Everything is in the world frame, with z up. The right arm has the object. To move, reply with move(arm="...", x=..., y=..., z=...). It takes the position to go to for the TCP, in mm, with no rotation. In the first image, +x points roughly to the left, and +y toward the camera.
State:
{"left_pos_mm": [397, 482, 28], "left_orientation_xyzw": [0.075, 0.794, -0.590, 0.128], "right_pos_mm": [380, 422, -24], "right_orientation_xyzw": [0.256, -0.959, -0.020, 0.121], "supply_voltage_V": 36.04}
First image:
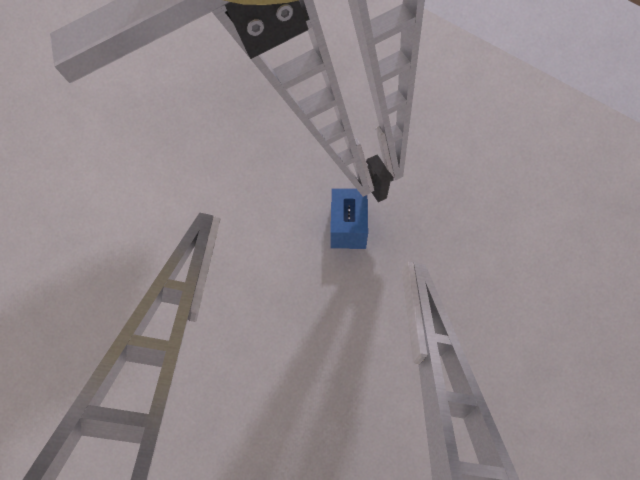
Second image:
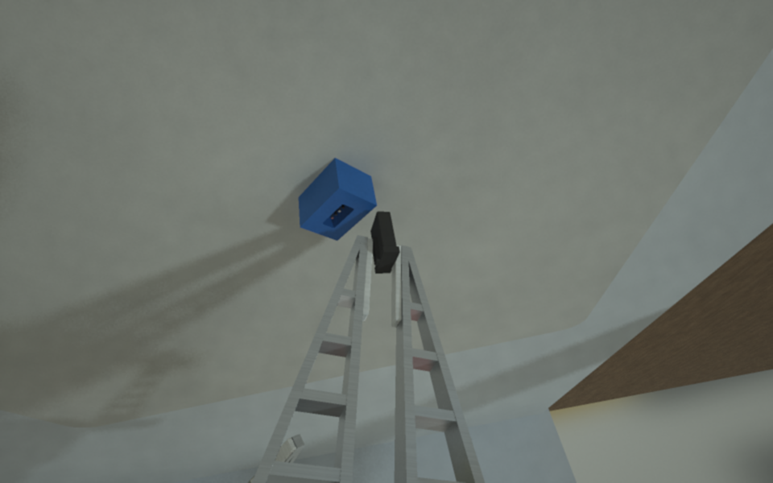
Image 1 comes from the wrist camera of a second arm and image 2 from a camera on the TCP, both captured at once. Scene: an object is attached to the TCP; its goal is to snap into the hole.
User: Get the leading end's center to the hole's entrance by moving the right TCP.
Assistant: move(arm="right", x=390, y=431, z=-27)
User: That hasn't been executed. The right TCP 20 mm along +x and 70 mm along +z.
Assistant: move(arm="right", x=400, y=422, z=46)
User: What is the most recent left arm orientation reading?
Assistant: [0.075, 0.794, -0.590, 0.128]
